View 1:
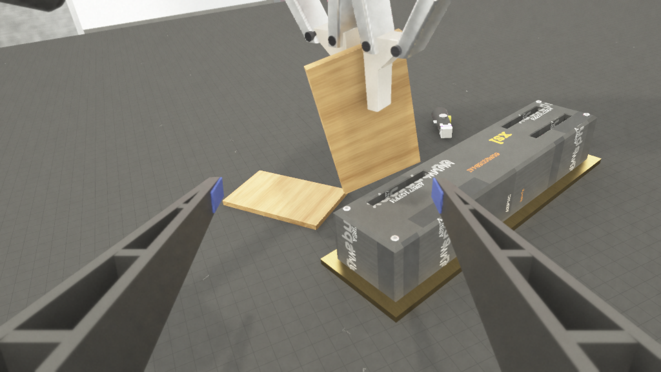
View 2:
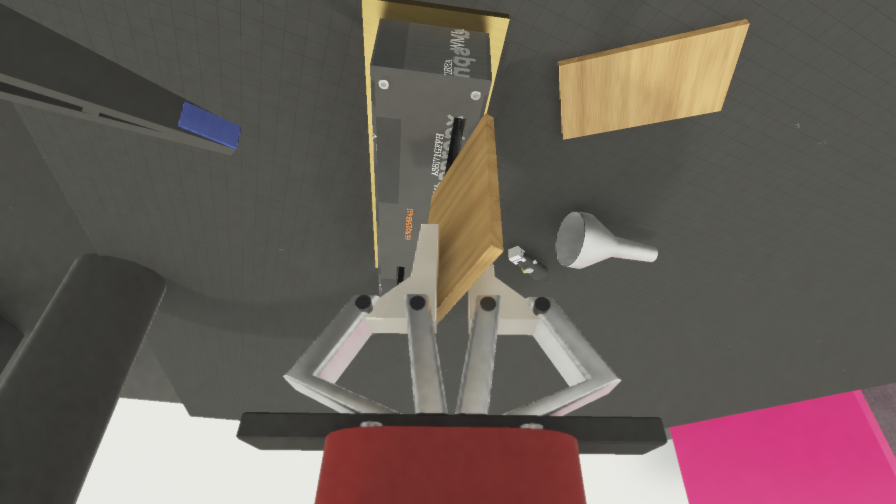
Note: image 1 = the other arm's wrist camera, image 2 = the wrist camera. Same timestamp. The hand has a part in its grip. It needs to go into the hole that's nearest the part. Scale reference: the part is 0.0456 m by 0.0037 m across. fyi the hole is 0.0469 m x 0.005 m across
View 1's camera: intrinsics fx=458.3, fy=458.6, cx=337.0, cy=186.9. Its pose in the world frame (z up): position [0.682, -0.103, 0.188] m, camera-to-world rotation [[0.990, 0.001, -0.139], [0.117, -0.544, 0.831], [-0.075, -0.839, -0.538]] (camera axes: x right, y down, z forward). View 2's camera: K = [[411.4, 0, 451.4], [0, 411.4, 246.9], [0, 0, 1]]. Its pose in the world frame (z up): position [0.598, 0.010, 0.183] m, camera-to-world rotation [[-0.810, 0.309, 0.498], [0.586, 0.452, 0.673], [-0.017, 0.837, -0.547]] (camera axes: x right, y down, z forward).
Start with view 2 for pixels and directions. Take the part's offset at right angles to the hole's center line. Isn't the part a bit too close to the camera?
Yes

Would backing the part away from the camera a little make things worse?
No

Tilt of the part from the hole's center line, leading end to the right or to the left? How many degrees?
1° right

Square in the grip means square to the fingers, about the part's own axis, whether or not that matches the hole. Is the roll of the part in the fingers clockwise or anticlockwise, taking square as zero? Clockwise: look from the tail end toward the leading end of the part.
Clockwise

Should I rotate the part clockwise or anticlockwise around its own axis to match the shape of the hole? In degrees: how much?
22° anticlockwise

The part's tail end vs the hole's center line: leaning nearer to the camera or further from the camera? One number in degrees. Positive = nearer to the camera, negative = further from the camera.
+15

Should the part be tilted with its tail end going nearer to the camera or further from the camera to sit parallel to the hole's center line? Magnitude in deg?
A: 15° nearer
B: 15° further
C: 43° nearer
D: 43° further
B
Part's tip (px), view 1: (381, 176)
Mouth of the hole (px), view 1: (399, 186)
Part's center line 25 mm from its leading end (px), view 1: (374, 141)
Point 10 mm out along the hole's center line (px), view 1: (399, 171)
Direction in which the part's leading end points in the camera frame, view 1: [0.22, 0.69, 0.69]
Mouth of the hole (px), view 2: (452, 159)
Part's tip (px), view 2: (460, 159)
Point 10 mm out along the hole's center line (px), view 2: (452, 175)
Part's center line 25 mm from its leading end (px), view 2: (458, 192)
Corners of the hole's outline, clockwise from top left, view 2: (454, 118), (465, 119), (451, 192), (441, 191)
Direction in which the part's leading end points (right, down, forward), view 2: [0.04, -0.67, 0.74]
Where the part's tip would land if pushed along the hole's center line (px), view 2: (460, 140)
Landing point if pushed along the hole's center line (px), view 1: (382, 193)

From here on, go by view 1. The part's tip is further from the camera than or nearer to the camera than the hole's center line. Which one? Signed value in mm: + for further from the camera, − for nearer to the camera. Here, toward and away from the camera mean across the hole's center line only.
-7.0

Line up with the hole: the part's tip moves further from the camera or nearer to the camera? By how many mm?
7.0 mm further
